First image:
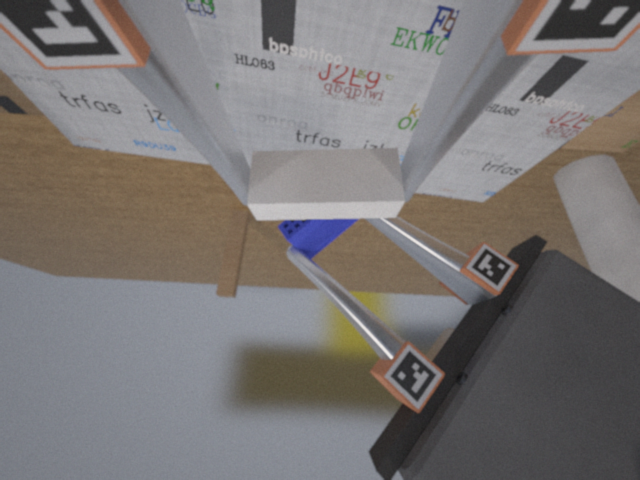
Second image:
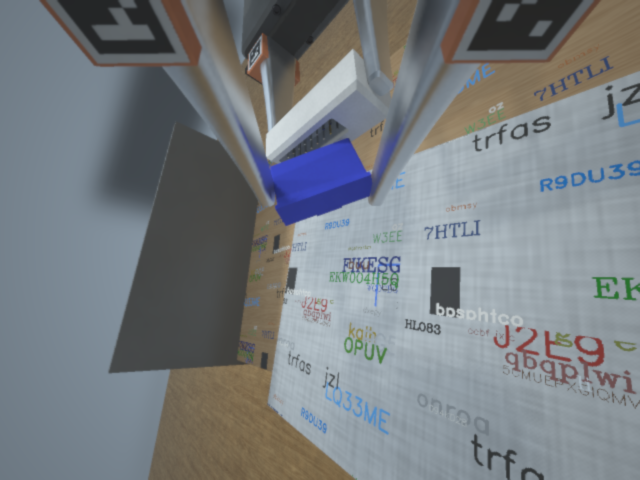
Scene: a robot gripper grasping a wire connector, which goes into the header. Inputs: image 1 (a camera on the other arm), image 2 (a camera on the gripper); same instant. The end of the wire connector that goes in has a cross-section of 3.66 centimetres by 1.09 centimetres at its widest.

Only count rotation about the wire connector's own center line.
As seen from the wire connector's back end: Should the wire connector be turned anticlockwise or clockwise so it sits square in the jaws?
Clockwise
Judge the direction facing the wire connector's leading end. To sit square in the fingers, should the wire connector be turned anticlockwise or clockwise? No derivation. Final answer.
Anticlockwise
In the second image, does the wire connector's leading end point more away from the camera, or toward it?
Away
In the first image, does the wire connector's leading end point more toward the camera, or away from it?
Toward
